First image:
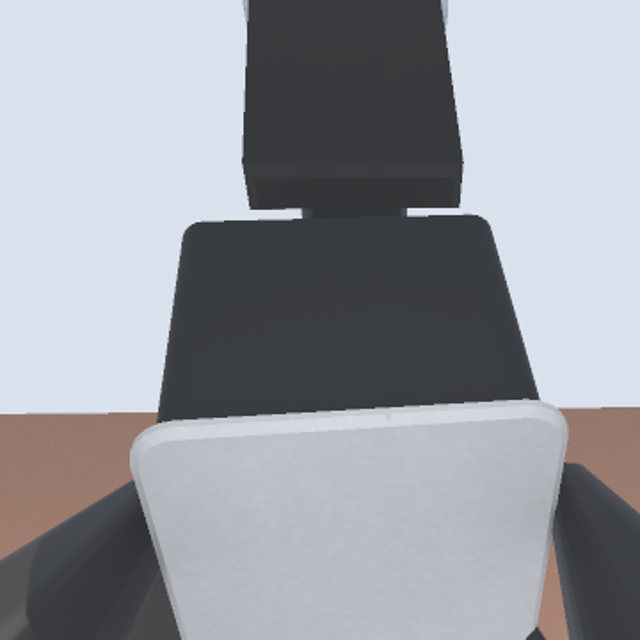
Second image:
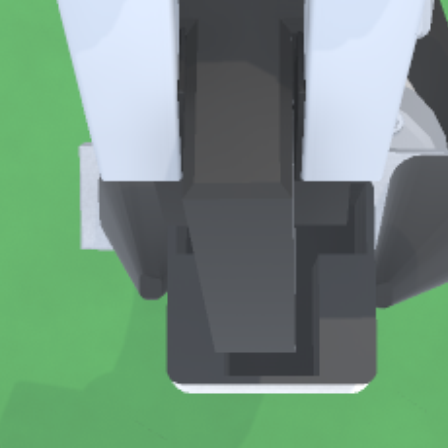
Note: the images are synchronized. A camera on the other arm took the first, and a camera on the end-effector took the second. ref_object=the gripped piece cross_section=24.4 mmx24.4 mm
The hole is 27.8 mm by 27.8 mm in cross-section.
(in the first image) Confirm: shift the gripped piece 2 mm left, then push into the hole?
Not yet. Swing the gripped piece's back end 13.5 degrees to the far side, pivoting on its leading end. Then make that move, and slide it straight in.
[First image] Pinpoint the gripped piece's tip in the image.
[358, 246]
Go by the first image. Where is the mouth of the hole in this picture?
[347, 339]
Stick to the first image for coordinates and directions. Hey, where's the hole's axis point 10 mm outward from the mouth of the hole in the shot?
[343, 285]
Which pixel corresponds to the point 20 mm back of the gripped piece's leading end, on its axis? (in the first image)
[352, 135]
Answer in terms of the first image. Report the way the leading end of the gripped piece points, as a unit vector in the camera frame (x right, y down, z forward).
[0.12, 0.84, -0.52]
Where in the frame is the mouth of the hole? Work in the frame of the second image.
[271, 278]
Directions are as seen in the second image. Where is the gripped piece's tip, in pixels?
[256, 265]
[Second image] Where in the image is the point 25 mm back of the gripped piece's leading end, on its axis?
[249, 198]
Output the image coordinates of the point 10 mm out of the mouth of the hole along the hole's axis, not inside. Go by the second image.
[271, 273]
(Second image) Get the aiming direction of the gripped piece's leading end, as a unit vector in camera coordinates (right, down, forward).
[0.04, 0.42, 0.91]
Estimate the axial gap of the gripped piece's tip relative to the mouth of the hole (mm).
17
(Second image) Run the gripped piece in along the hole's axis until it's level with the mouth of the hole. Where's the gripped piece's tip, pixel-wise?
[256, 274]
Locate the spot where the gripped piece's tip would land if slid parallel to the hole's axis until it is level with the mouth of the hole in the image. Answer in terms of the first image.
[366, 334]
